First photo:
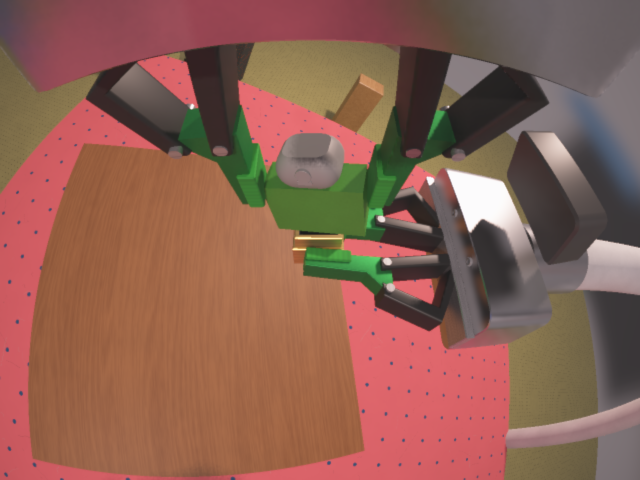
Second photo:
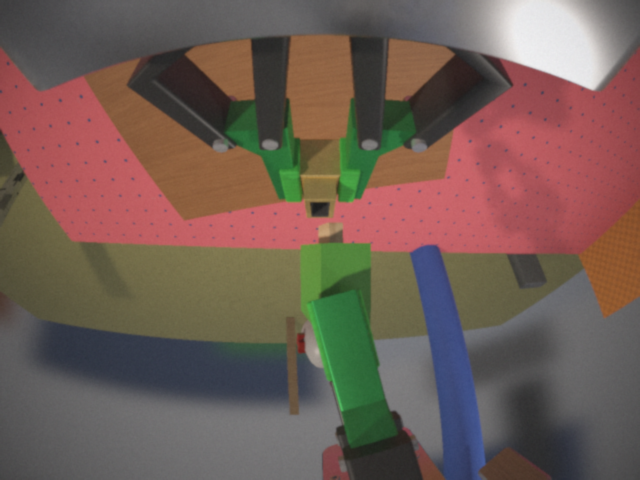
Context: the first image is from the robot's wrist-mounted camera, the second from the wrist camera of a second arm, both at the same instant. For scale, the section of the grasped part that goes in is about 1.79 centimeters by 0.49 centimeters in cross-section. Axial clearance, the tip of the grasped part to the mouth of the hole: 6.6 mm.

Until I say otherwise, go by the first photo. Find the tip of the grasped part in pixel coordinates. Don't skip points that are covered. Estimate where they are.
[325, 227]
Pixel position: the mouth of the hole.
[318, 229]
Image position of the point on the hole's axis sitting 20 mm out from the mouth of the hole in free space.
[319, 204]
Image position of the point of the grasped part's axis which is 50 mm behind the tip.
[307, 148]
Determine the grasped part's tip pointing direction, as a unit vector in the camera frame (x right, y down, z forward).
[0.15, 0.55, 0.82]
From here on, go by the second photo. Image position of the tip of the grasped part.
[329, 224]
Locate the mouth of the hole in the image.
[319, 210]
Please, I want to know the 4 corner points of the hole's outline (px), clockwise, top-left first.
[311, 202], [328, 202], [327, 216], [312, 216]
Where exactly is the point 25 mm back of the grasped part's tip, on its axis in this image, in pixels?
[330, 291]
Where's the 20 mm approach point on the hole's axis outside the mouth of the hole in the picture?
[319, 261]
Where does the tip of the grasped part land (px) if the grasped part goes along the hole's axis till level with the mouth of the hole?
[329, 207]
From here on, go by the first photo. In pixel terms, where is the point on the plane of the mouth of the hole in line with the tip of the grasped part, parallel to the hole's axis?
[325, 235]
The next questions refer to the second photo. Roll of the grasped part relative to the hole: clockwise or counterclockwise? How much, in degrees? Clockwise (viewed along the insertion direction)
Clockwise, 12°
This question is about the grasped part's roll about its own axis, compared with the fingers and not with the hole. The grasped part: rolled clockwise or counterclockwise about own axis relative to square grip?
Clockwise
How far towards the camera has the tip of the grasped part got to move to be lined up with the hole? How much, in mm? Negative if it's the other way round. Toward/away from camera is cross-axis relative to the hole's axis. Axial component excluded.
-3.5
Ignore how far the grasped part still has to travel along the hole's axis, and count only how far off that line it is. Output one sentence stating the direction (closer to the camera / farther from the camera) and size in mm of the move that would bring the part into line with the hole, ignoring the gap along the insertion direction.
Move it 3.5 mm farther from the camera.
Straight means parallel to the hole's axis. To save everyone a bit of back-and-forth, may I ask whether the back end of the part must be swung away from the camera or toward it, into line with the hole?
Toward
